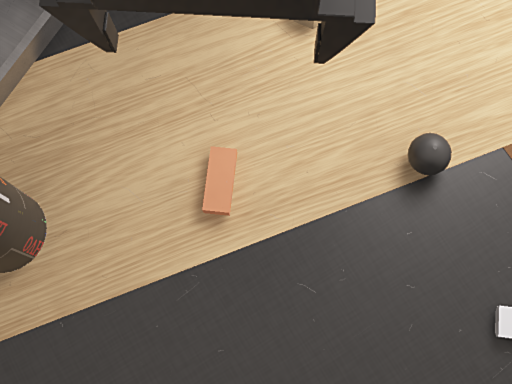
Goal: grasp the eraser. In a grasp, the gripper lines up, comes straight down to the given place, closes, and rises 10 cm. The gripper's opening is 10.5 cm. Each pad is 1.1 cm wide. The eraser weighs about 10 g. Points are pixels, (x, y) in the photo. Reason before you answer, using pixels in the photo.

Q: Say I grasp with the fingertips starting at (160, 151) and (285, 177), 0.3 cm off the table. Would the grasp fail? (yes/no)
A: Way in: clear.
The fingers overlap it by 0.9 cm from their tips.
Width at the pads: 2.2 cm
Once gripped, the pads press on it about 5° from head-on.
Weight: about 10 g
Center of mass: (220, 180), 1.5 cm horizontally from the middle of where it's gripped
The pads can hold that.
Answer: no
